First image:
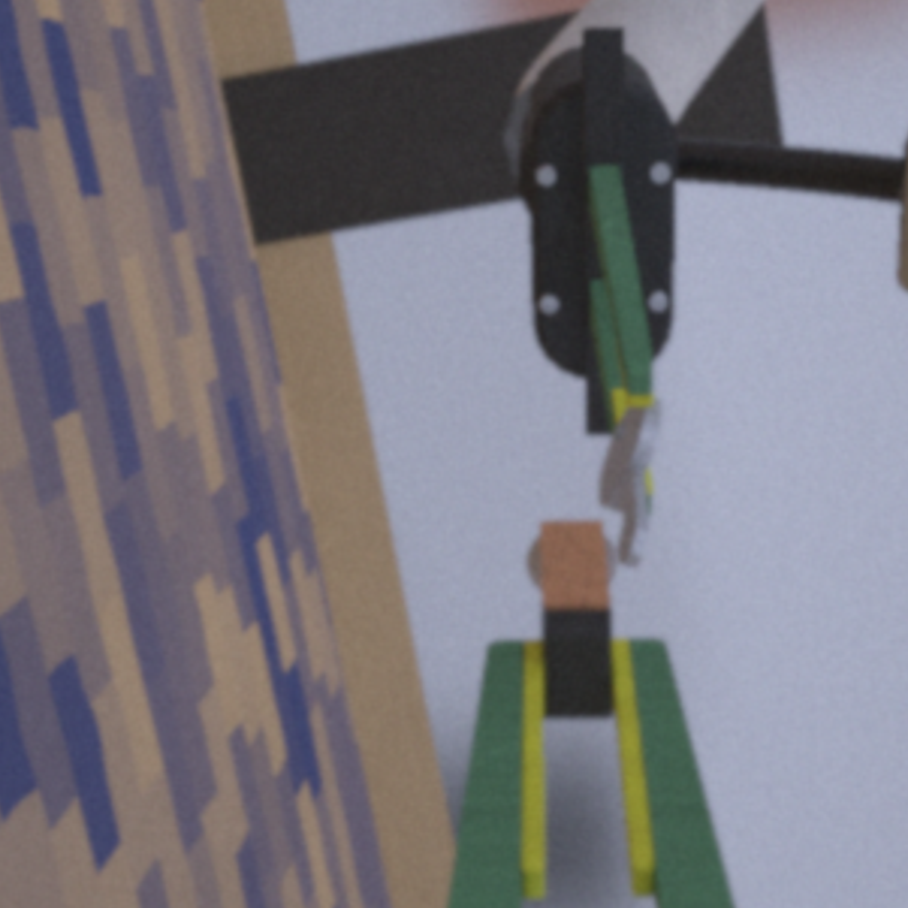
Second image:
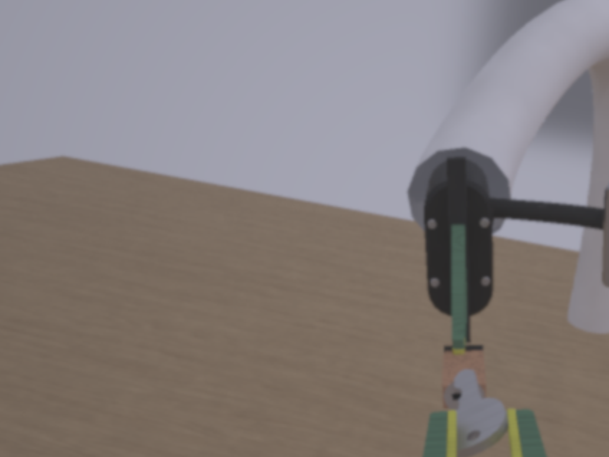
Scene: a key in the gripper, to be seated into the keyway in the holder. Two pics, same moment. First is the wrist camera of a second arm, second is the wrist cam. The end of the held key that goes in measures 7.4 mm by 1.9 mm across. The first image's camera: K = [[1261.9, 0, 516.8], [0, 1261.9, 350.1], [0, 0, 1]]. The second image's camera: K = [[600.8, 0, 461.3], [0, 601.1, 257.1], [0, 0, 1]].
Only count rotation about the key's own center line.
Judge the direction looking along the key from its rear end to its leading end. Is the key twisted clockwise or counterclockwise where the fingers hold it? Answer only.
counterclockwise
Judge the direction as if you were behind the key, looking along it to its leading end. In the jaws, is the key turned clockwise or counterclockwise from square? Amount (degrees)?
counterclockwise, 23 degrees
